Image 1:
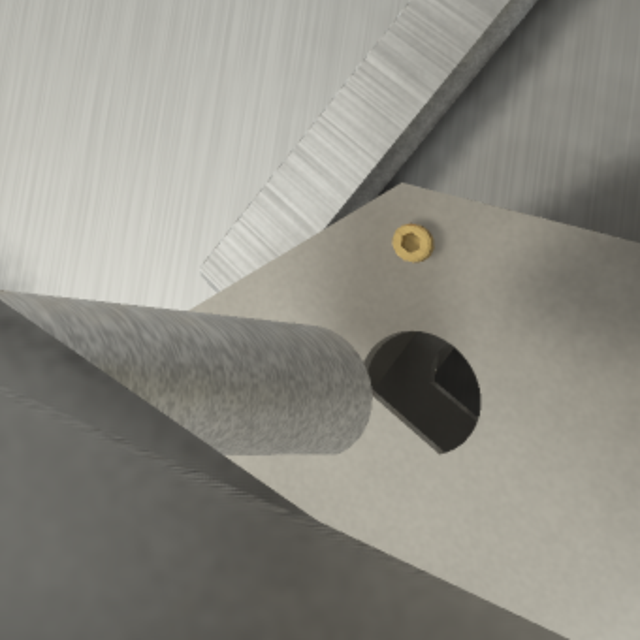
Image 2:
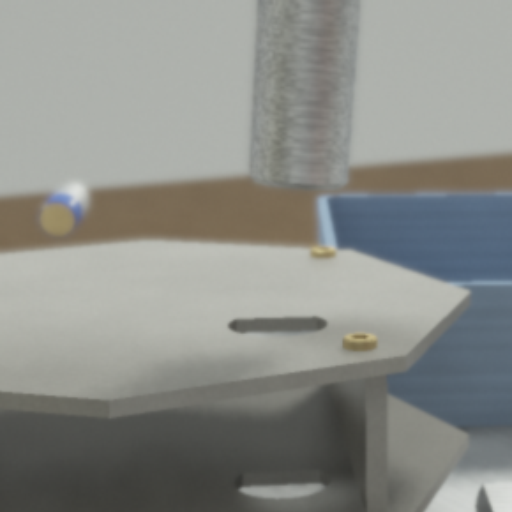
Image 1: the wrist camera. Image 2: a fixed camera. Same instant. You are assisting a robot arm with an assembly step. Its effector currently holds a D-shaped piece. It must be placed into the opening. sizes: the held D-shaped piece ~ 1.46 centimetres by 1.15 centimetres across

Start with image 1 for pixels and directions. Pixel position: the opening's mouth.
[418, 392]
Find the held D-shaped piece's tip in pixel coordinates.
[315, 390]
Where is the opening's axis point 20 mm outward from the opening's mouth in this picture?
[353, 395]
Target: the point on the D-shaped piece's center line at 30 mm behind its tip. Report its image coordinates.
[165, 383]
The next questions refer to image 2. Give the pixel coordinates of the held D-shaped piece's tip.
[297, 184]
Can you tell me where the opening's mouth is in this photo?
[277, 324]
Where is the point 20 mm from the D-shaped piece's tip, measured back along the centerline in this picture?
[306, 42]
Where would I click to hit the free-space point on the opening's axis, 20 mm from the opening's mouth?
[273, 188]
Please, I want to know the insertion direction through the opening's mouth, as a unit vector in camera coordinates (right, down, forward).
[0.00, 0.95, 0.31]
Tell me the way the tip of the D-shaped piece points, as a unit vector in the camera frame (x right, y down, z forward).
[-0.09, 0.96, 0.27]
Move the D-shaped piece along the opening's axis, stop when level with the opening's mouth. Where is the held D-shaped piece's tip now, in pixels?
[301, 319]
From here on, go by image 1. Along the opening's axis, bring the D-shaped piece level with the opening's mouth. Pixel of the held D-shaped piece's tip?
[382, 387]
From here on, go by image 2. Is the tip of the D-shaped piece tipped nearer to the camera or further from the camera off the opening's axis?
Nearer
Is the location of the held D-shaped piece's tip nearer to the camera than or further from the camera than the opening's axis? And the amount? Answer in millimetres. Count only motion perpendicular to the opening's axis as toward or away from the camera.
Further, 3 mm
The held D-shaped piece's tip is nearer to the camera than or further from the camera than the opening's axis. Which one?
Further
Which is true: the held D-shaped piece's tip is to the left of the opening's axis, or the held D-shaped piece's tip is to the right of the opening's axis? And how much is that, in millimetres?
Right, 3 mm
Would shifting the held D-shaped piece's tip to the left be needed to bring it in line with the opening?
Yes
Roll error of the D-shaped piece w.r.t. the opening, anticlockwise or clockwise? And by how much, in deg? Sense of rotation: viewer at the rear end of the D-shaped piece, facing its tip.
Anticlockwise, 8 degrees
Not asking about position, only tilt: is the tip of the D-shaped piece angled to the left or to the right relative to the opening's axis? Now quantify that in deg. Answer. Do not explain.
Left, 5 degrees
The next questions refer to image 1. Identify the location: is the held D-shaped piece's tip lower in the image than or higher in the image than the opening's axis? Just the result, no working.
Higher
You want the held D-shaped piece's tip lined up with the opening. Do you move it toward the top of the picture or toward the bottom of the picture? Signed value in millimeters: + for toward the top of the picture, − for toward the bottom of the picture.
-1
